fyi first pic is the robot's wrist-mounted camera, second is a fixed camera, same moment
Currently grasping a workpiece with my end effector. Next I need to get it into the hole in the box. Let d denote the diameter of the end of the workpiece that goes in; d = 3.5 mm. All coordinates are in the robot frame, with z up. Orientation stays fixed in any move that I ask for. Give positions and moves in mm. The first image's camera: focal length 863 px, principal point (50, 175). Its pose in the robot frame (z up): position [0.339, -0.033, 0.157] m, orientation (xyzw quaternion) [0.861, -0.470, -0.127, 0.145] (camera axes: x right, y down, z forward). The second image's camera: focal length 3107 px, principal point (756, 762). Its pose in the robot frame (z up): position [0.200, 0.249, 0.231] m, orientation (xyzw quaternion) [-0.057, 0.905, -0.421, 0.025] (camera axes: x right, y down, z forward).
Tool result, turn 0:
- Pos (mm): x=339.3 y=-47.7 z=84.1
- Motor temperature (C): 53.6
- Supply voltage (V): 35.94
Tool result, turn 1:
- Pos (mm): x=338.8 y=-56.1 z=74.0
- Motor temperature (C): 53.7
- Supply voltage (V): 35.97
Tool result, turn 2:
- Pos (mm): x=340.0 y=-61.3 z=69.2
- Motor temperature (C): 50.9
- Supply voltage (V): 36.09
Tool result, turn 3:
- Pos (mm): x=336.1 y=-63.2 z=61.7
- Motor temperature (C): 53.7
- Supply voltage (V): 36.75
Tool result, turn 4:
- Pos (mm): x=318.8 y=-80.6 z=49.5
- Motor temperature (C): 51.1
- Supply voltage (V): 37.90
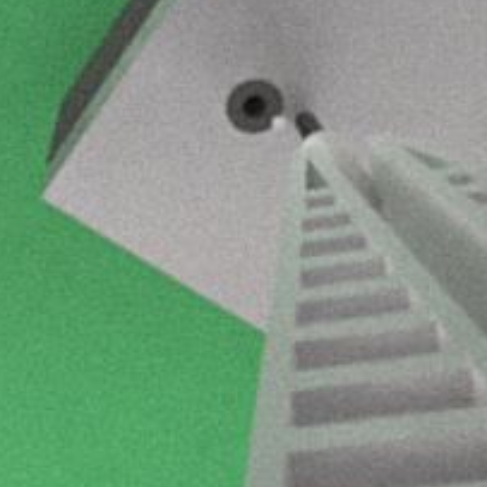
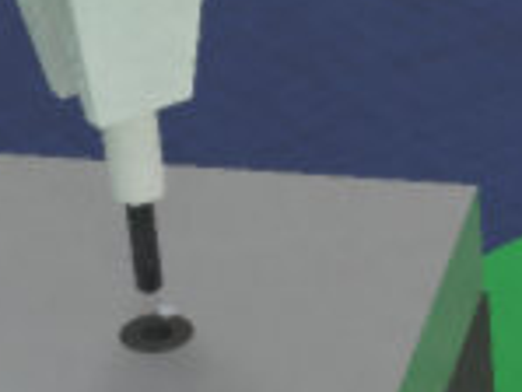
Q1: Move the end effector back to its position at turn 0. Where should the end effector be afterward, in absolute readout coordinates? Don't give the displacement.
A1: x=339.3 y=-47.7 z=84.1

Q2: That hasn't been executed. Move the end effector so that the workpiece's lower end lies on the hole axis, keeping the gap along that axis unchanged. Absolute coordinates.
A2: x=316.0 y=-73.1 z=49.5

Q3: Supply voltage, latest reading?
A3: 37.90 V
